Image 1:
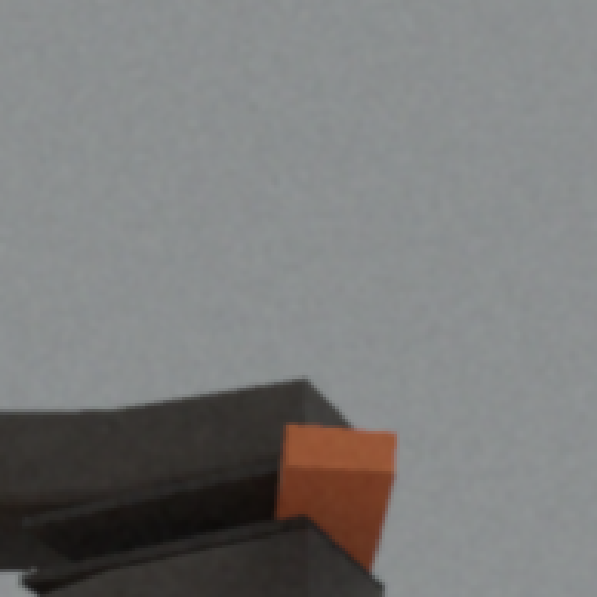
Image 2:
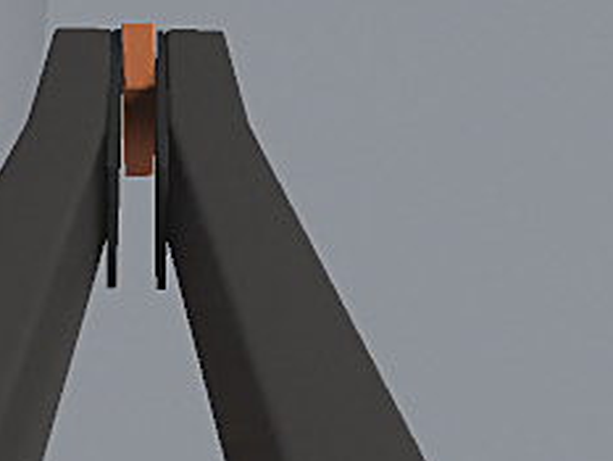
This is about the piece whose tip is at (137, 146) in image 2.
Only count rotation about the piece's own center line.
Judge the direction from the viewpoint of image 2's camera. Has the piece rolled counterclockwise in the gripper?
Yes

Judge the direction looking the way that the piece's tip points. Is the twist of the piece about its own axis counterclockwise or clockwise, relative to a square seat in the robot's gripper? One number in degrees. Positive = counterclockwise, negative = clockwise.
4
